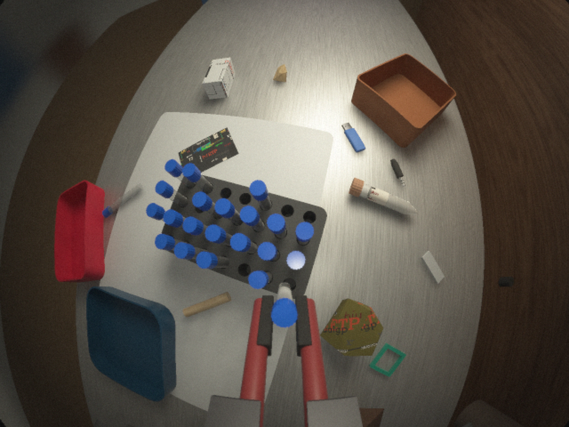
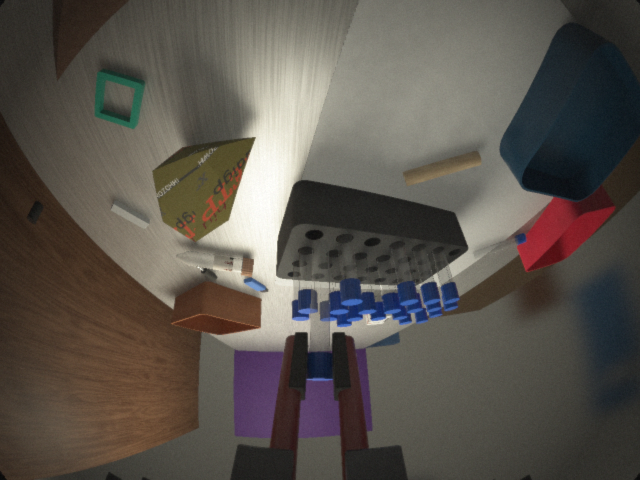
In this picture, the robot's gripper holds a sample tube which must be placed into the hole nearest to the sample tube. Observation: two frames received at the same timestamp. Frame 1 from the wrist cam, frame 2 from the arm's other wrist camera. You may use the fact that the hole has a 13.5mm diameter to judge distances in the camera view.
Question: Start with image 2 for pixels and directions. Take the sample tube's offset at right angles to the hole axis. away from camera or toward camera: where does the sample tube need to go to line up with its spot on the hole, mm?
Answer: away from camera, 2.3 mm

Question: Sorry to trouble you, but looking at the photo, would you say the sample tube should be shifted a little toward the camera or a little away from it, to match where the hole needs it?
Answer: away

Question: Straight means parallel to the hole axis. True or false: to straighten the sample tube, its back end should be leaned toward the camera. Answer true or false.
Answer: false

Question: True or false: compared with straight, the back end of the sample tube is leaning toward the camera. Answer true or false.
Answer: true

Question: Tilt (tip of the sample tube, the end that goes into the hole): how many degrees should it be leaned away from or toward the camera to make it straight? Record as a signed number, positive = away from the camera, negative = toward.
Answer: -5°

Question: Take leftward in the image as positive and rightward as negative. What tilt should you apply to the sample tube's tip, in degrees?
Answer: 3°

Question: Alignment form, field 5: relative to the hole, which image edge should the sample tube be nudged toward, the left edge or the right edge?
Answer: Left edge
